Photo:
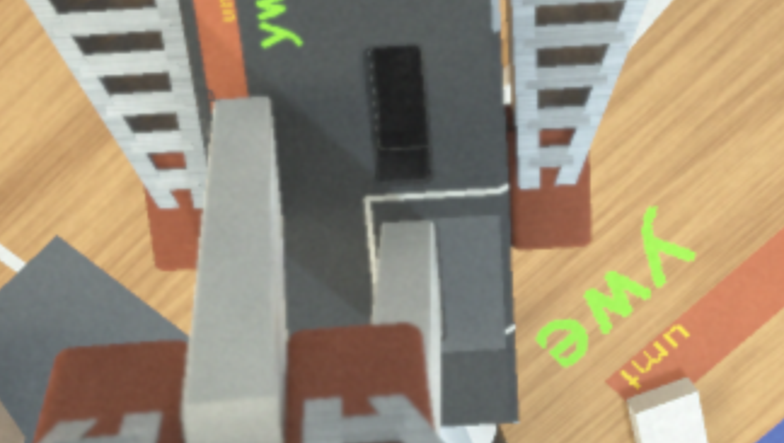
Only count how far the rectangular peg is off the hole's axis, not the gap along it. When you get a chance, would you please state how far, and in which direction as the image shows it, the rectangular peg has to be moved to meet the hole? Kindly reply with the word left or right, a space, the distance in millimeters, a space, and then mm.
right 14 mm
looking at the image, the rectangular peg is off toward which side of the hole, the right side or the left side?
the left side
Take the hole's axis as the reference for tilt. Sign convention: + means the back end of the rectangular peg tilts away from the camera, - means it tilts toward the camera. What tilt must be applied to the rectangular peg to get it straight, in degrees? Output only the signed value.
+3
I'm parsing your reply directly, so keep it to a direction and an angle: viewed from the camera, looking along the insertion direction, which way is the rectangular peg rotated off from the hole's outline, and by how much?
clockwise 2°
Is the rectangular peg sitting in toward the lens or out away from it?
out
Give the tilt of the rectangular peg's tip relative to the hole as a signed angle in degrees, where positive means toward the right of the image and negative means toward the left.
-8°
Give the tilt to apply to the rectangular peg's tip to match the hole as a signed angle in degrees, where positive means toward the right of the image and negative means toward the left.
+8°
